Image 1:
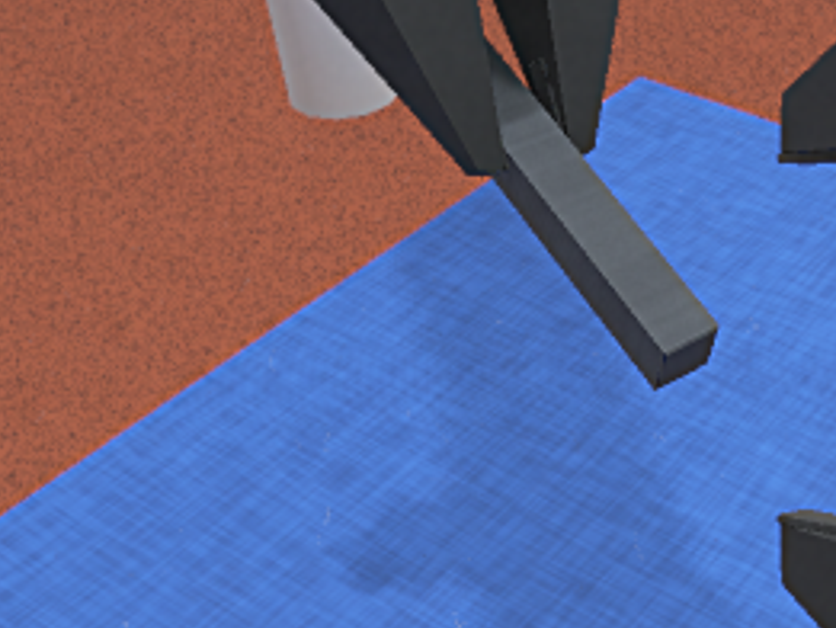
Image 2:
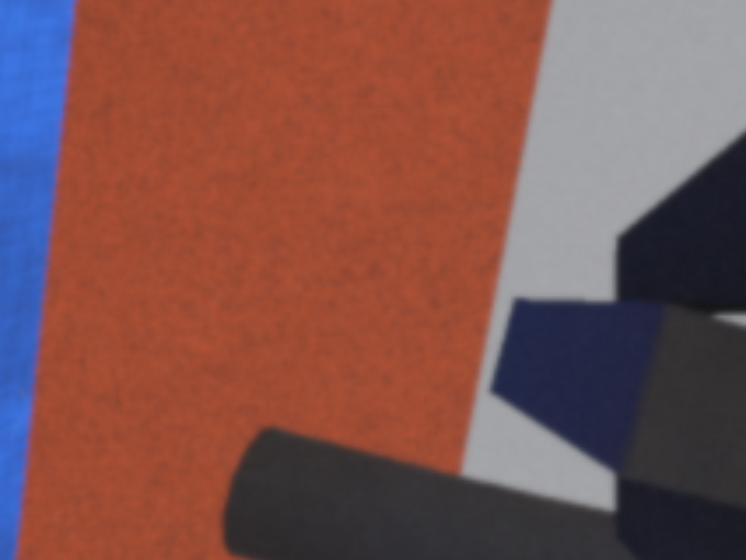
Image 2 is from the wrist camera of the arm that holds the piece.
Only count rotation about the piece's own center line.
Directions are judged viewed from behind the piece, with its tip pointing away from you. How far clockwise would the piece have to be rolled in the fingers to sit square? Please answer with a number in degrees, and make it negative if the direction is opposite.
-15.1
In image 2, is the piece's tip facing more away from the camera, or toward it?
away
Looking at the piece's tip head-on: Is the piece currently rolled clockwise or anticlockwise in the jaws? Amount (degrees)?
anticlockwise, 15.1 degrees
